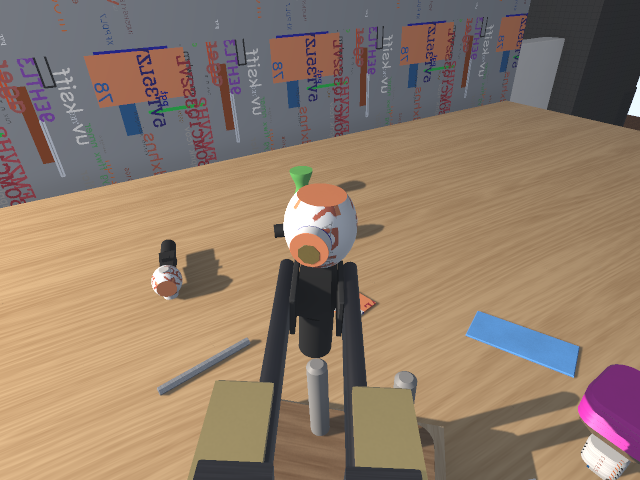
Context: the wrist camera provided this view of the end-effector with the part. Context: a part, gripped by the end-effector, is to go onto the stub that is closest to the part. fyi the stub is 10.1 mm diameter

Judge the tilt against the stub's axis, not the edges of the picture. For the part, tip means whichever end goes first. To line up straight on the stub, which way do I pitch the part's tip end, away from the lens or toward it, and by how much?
Toward the lens, 2°

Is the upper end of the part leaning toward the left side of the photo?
No

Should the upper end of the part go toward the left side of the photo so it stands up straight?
Yes

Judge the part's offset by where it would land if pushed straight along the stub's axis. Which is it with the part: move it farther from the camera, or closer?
Move it farther from the camera, 3.5 mm.

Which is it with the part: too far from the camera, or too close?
Too close to the camera, 3.5 mm.

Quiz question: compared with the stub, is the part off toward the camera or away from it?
Toward it
